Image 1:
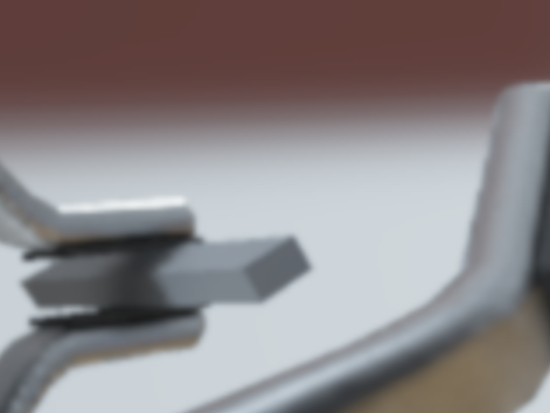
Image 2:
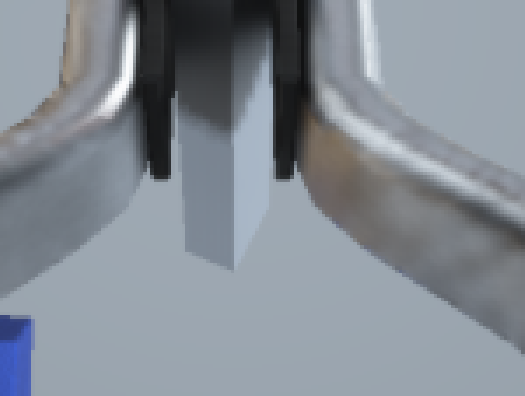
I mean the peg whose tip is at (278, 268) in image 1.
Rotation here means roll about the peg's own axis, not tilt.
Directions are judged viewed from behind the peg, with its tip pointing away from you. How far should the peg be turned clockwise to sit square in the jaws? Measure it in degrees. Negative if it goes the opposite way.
-25
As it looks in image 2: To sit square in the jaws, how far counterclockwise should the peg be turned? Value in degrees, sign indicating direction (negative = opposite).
25
